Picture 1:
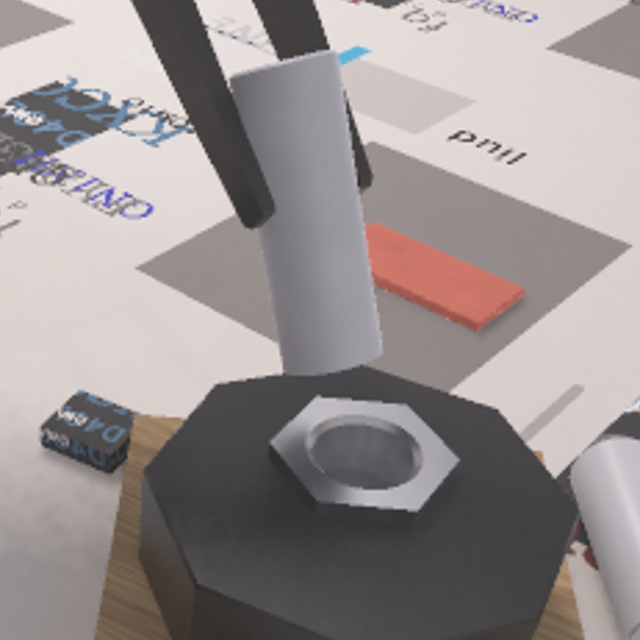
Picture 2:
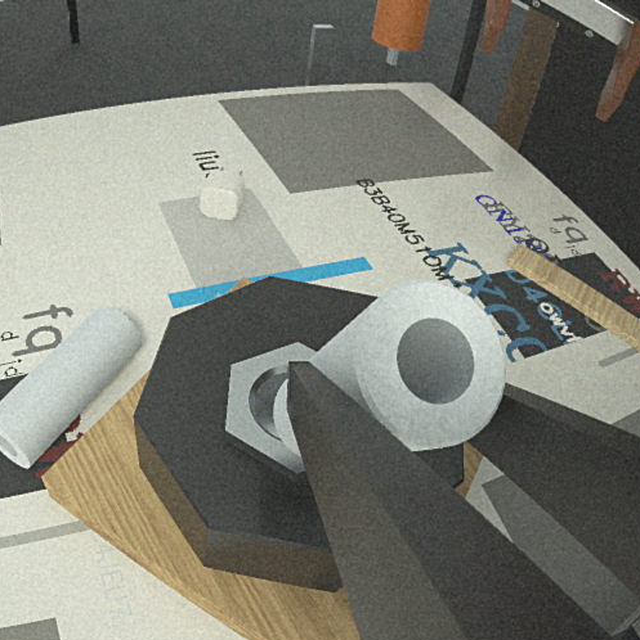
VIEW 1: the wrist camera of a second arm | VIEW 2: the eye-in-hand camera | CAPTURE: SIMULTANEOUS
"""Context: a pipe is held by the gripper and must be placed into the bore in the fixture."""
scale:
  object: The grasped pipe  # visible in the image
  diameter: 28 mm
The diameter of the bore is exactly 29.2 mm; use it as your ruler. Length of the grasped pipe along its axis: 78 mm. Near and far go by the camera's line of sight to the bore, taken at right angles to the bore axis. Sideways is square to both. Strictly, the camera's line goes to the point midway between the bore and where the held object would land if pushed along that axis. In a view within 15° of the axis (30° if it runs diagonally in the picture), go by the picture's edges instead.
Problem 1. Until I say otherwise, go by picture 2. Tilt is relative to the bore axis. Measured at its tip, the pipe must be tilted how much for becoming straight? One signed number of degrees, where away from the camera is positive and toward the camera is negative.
-26°

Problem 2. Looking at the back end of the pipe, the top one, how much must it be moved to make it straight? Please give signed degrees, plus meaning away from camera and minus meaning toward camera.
+26°

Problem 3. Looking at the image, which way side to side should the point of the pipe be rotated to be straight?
Right

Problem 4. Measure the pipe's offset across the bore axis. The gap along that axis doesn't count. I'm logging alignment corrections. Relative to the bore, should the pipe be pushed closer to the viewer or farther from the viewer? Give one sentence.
It should be pushed farther from the viewer.

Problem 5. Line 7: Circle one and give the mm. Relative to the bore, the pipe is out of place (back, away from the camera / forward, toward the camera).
Forward, toward the camera, 16.1 mm

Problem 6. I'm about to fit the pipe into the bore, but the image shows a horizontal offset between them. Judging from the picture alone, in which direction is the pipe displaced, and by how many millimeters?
Right, 7.7 mm.

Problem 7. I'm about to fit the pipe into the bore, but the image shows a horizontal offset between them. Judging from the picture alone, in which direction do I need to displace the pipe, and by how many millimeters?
Left, 7.7 mm.

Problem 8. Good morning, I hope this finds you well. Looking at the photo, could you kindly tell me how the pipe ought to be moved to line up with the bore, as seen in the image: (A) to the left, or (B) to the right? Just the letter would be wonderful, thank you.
A
